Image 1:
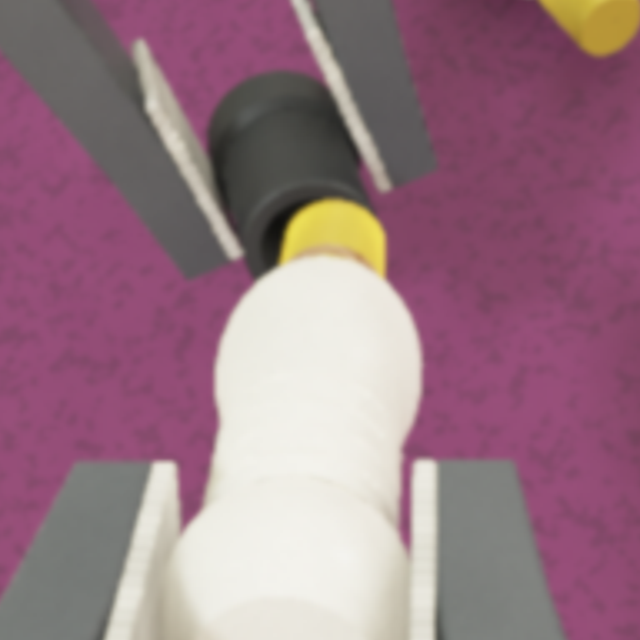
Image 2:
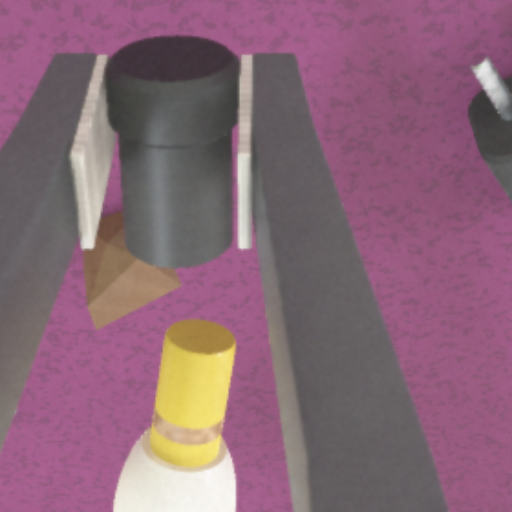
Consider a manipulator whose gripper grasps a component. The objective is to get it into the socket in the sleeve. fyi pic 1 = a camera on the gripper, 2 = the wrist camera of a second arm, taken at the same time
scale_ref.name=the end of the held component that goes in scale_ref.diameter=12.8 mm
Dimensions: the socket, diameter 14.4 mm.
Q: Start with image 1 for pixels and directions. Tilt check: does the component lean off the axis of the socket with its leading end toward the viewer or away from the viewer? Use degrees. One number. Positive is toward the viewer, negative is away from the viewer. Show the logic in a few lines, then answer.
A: Leading end at x=335, y=246
50 mm back along its center line: x=311, y=434
If it were straight, that would be at x=410, y=472
The difference has a component of 58.2 px toward the viewer
At about 7.6 px/mm, that's 58.2 / 7.6 = 7.7 mm
Its tail end leans asin(7.7 / 50) = 9° that way, so its leading end points away from the viewer
Final answer: -9

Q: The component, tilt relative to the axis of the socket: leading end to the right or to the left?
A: Right

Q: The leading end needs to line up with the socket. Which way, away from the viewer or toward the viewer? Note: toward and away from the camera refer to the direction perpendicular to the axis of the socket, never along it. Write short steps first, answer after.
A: Image 1: leading end at x=335, y=246, socket at x=312, y=244
Image 2: leading end at x=201, y=336, socket at x=179, y=238
Let g be the gap along the axis, d the offset away from image 1's camera, and s the offset to the right in image 1
s ≈ 2.9 mm
In image 1 it looks 1.1 mm out along the axis: 0.5 g + 0.87 d - 0.01 s = 1.1
In image 2 it looks 17.4 mm out along the axis: 0.84 g - 0.55 d - 0.02 s = 17.4
Solving: g = 15.7 mm, d = -7.7 mm
Final answer: Away
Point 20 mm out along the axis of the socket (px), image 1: x=335, y=319
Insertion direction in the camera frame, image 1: [-0.21, -0.57, 0.79]
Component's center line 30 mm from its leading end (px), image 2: x=178, y=481
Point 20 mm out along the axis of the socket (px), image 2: x=182, y=328
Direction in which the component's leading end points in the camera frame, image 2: [0.15, -0.96, -0.24]
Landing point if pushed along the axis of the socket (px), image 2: x=199, y=262
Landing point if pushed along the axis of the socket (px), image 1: x=317, y=190
